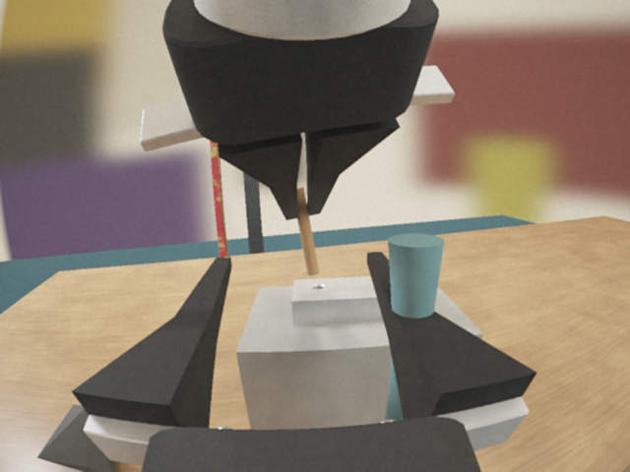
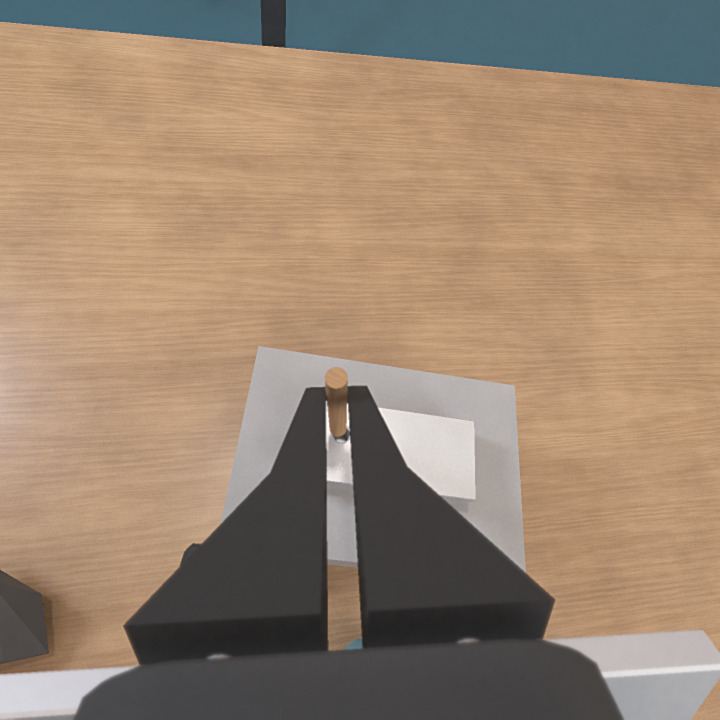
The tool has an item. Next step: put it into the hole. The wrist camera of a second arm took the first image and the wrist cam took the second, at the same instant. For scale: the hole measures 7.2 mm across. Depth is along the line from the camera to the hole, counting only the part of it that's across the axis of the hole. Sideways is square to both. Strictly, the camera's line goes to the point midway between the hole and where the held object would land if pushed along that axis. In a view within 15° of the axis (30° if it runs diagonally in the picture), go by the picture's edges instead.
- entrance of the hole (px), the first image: (318,286)
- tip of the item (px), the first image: (313,273)
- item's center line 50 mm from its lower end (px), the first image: (298,190)
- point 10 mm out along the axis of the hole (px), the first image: (317,271)
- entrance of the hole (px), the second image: (341,433)
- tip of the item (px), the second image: (337,428)
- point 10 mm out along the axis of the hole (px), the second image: (344,426)
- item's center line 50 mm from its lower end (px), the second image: (336,379)
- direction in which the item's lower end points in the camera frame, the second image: [-0.03, 0.42, 0.90]
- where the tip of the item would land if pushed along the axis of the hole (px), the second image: (335,434)
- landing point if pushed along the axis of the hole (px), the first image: (314,287)

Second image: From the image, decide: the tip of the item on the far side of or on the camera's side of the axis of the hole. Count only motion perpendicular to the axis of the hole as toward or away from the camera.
camera's side

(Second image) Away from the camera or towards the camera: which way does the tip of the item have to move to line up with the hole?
away

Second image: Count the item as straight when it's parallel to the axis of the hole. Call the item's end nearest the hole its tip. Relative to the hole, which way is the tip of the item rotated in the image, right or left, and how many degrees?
Right, 7 degrees
